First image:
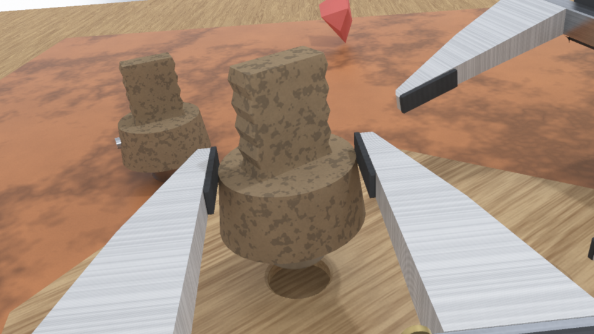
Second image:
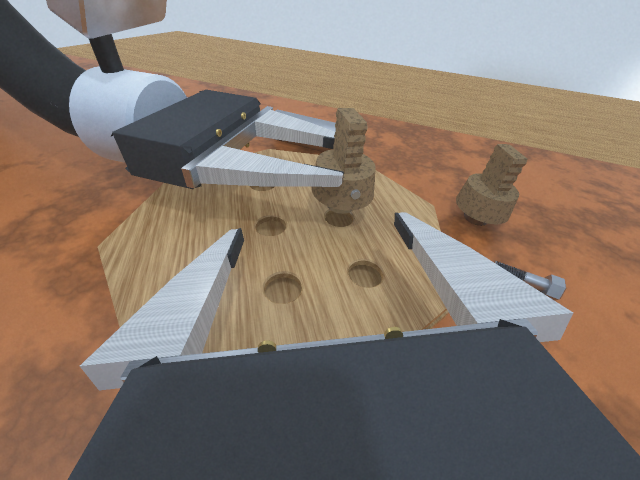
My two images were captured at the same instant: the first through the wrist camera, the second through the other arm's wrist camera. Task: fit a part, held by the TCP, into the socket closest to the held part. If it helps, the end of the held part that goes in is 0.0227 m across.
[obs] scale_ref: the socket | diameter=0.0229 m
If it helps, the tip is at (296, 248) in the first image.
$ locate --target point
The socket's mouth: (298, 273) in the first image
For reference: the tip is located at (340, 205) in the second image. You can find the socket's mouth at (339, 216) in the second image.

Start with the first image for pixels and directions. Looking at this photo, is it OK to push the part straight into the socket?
Yes. It's lined up and straight, so guide it straight in.
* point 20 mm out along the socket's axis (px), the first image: (294, 229)
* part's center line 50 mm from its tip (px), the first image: (283, 117)
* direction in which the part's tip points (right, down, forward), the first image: [0.08, 0.86, 0.50]
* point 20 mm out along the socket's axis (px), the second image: (341, 196)
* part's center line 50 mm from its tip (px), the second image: (348, 143)
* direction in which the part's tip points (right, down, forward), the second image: [-0.06, 0.74, 0.67]
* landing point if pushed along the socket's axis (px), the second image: (339, 216)
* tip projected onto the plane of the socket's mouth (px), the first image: (298, 273)
